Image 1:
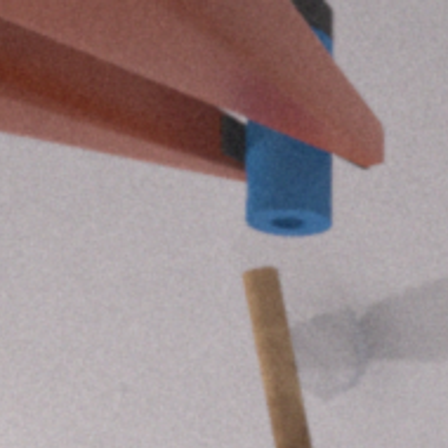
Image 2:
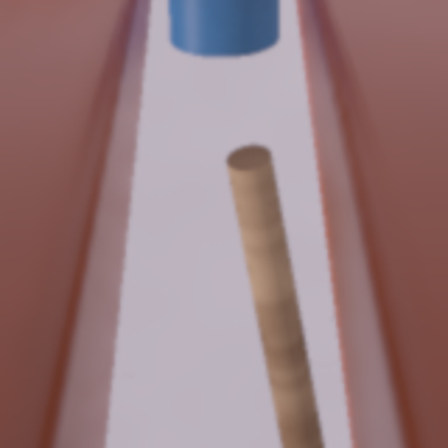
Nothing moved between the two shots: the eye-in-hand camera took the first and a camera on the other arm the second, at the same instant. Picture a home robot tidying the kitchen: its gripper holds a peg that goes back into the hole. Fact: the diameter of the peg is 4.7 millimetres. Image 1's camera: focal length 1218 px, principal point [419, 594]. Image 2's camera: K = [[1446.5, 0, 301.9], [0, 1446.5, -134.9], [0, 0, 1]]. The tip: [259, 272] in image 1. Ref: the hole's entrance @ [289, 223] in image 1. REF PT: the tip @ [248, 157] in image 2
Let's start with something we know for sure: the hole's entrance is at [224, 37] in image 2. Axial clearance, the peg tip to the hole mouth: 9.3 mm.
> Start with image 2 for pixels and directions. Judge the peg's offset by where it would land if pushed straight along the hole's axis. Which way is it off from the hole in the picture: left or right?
Right
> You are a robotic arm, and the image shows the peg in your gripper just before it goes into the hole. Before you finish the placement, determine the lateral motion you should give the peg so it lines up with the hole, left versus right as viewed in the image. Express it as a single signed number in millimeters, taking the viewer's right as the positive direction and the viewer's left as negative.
-2.3 mm
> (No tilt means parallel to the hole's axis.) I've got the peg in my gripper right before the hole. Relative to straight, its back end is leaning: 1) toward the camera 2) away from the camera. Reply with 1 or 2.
2
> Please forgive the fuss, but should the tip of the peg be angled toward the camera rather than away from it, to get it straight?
No
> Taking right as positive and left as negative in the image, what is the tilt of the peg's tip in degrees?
-9°
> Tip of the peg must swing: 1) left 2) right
2
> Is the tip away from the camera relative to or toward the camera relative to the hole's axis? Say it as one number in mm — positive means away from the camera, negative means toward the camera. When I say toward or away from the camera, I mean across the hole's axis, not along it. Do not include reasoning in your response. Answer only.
-9.5
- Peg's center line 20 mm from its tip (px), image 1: [289, 426]
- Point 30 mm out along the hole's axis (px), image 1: [287, 444]
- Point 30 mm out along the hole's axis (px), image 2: [228, 293]
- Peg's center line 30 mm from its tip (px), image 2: [292, 391]
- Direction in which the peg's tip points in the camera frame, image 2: [-0.15, -0.92, -0.36]
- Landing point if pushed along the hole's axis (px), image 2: [247, 70]
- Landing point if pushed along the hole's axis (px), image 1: [260, 199]
